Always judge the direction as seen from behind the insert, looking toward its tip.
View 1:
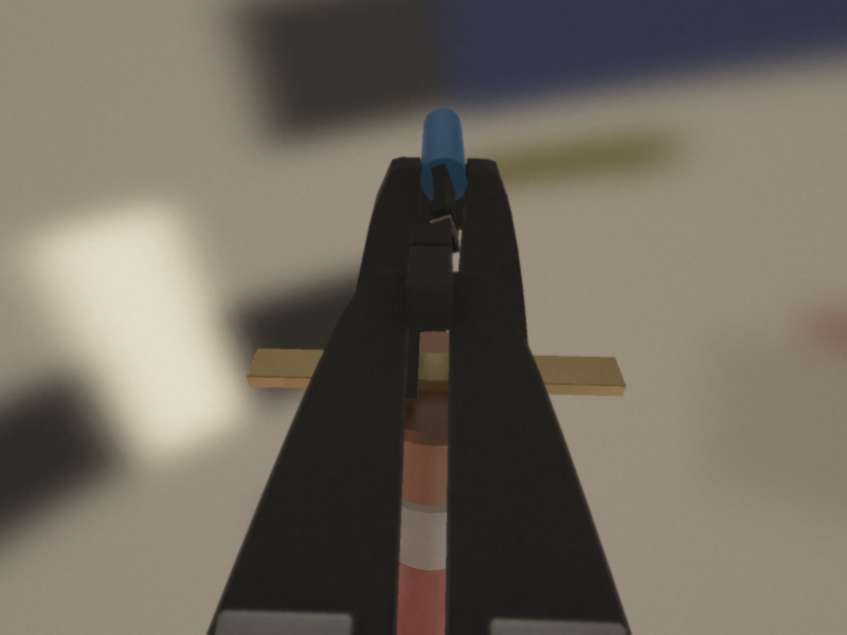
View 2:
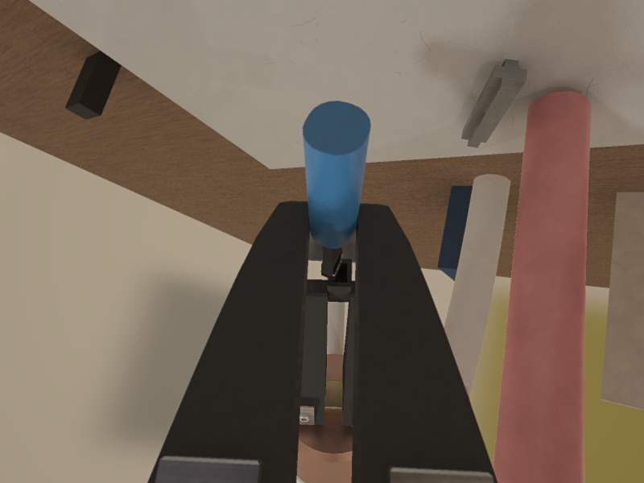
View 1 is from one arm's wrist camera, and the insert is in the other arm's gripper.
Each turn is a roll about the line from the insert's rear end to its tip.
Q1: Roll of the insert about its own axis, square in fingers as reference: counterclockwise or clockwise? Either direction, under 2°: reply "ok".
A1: clockwise
